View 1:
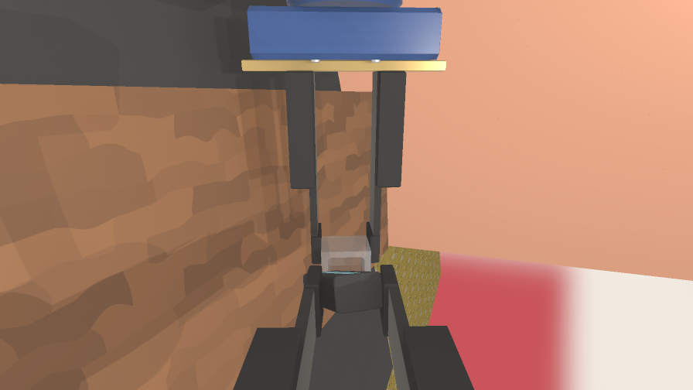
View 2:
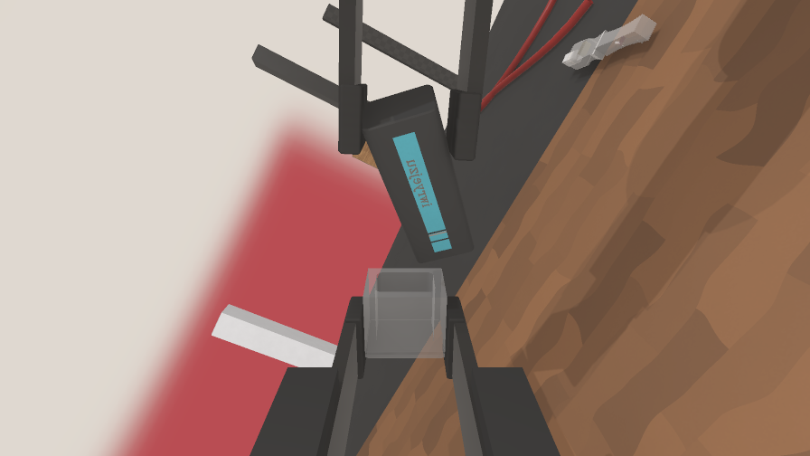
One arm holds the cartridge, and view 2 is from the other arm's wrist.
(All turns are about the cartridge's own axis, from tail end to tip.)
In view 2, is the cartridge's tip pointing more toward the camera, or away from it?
away
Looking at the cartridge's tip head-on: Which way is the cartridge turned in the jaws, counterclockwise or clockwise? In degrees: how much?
clockwise, 4°
